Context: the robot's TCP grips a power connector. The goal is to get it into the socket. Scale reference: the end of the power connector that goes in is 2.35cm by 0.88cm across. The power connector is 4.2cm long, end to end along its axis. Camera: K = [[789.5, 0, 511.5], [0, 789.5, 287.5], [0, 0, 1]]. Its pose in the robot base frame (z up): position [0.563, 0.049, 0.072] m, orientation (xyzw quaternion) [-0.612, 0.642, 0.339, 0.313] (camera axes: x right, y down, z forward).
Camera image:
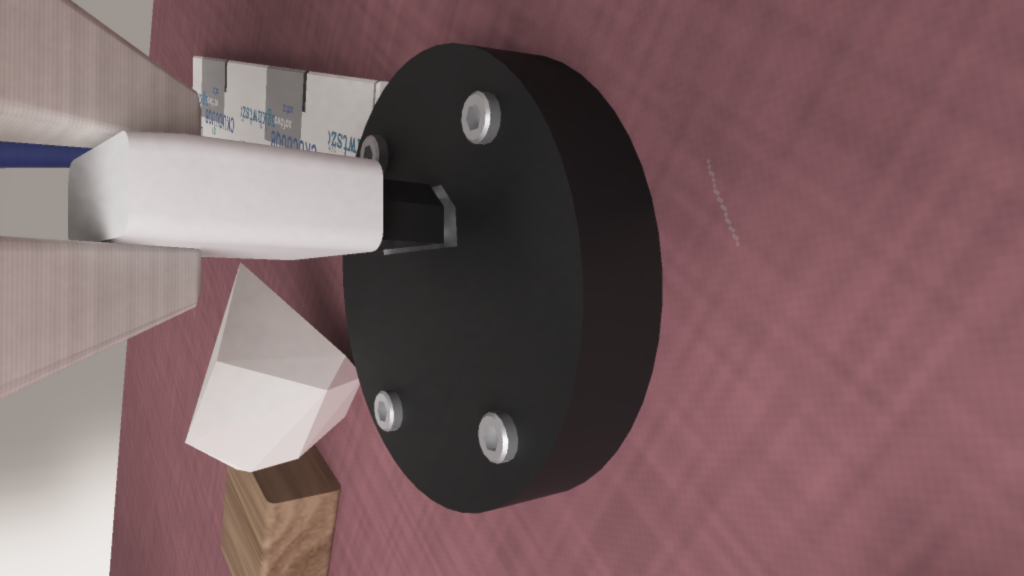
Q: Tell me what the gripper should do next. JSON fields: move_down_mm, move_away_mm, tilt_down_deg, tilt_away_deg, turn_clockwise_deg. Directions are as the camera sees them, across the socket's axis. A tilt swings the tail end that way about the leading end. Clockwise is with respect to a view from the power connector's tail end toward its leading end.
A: {"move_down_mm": 0.3, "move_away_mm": 1.1, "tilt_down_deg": 4, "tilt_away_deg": 6, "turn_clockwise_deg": 0}
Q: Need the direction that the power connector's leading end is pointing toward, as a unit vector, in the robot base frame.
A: [-0.06, 0.11, -0.99]
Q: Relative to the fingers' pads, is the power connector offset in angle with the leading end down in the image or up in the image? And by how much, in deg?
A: 0°
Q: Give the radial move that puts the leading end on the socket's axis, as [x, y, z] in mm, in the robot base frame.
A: [-0.2, 1.1, 0.0]
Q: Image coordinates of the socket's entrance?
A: [416, 221]
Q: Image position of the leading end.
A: [399, 219]
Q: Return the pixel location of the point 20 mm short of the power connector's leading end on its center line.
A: [274, 209]
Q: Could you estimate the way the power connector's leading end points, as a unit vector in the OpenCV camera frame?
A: [0.75, 0.01, 0.66]
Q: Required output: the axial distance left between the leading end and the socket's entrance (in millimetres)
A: 3.5
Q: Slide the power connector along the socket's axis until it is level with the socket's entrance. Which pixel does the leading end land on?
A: [419, 219]
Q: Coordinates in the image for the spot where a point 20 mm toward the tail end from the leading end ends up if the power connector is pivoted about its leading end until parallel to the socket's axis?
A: [269, 219]
